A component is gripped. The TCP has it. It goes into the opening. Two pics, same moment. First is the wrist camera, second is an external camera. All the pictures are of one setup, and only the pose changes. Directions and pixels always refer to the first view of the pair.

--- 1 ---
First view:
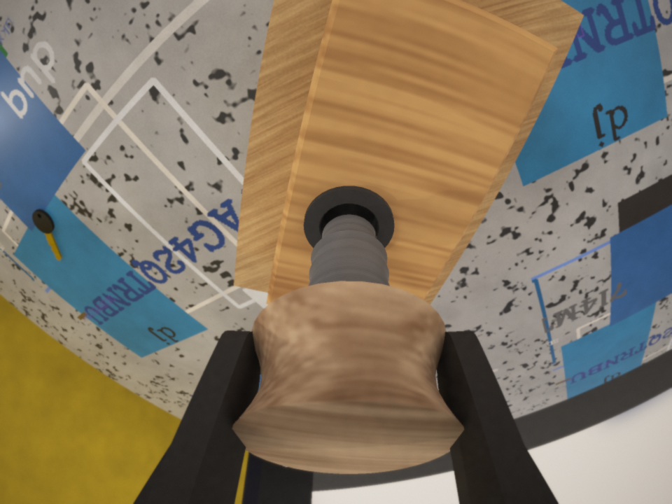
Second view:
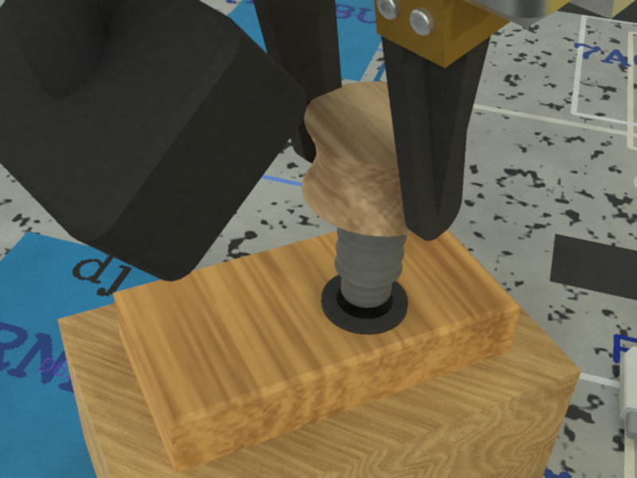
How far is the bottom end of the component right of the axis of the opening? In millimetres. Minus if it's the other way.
0.0
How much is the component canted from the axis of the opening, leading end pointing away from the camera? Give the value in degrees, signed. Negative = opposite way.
0
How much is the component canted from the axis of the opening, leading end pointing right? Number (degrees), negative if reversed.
0

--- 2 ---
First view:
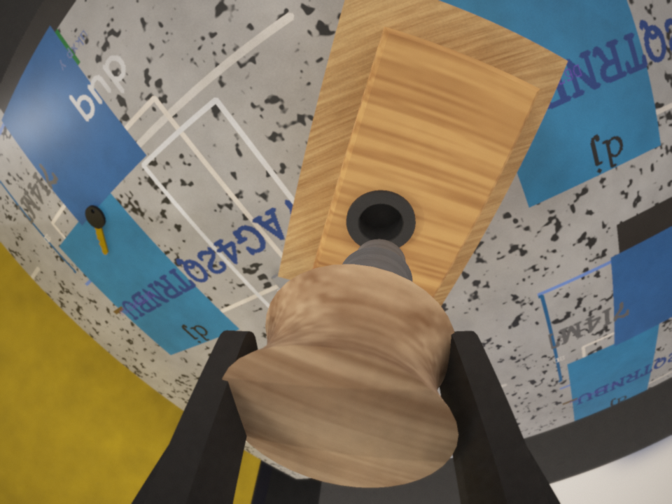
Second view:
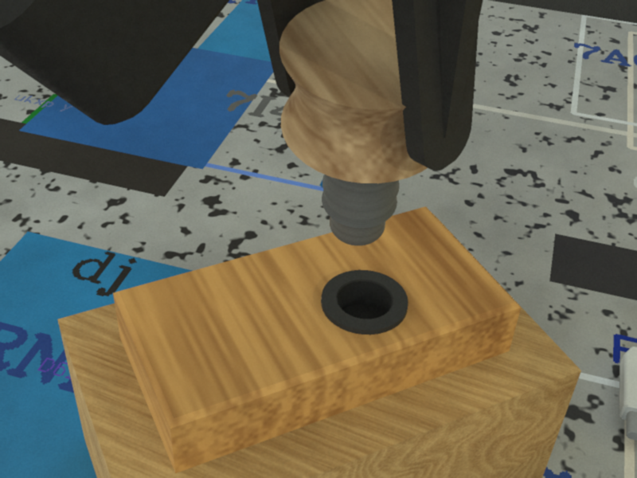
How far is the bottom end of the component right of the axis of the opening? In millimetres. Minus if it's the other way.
-0.1
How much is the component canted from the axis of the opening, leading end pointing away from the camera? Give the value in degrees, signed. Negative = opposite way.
8
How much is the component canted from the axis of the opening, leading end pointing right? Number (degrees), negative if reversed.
7

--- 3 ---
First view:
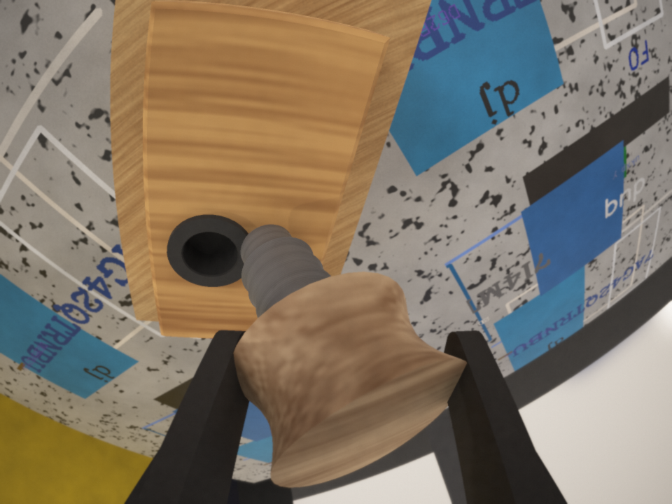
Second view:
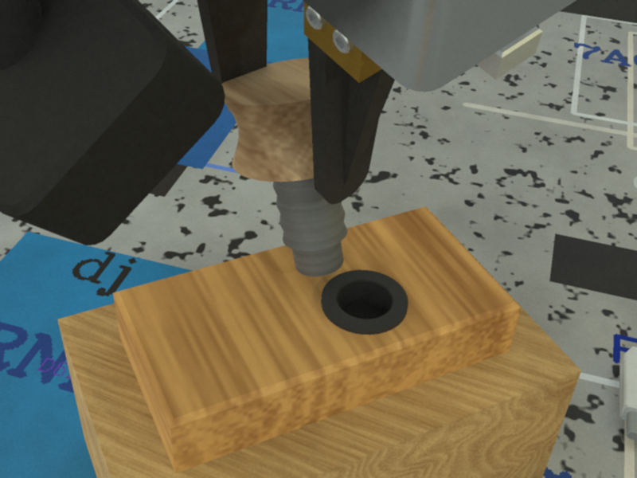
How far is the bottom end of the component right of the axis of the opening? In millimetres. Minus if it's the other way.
15.5
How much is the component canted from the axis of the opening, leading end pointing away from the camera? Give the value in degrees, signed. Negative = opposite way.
3
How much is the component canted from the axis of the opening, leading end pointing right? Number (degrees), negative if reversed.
-15

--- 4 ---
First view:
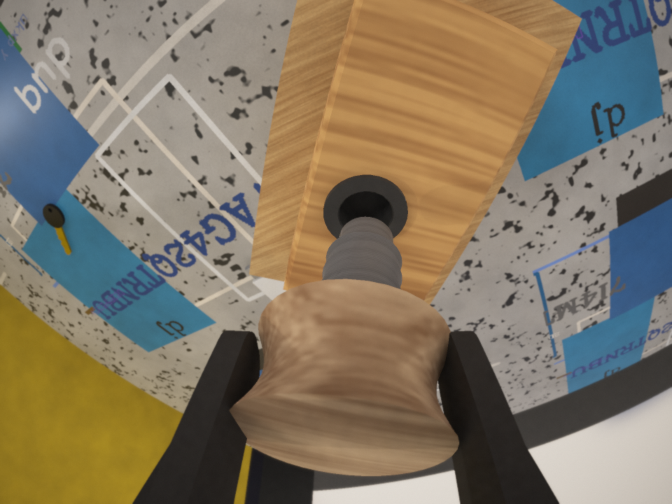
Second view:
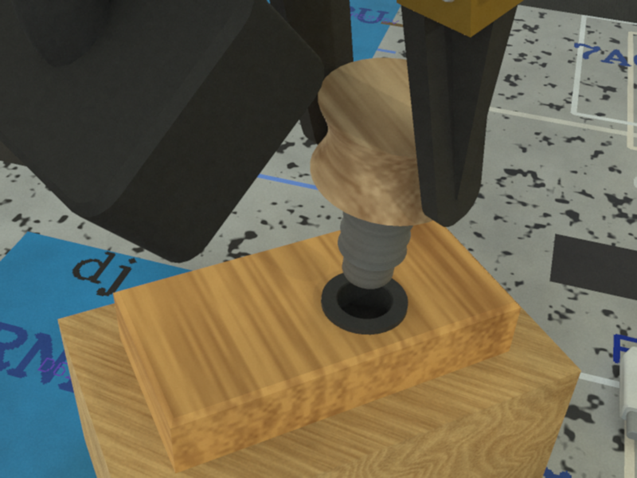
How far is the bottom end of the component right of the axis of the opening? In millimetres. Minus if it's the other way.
-0.2
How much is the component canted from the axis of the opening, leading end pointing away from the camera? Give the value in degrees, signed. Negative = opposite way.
1
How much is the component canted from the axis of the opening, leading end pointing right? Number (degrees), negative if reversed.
6

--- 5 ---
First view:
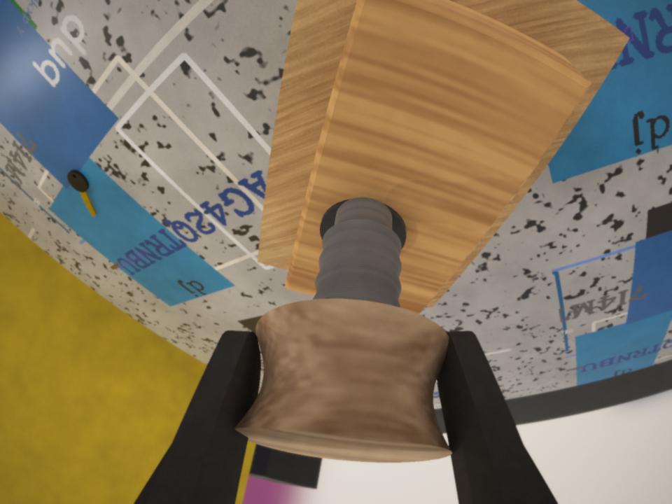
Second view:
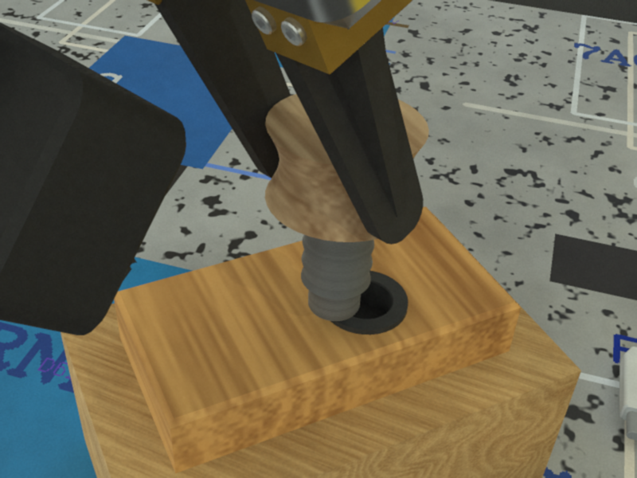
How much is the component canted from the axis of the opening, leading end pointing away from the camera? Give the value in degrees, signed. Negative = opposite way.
-2
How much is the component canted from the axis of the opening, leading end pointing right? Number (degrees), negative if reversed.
-2
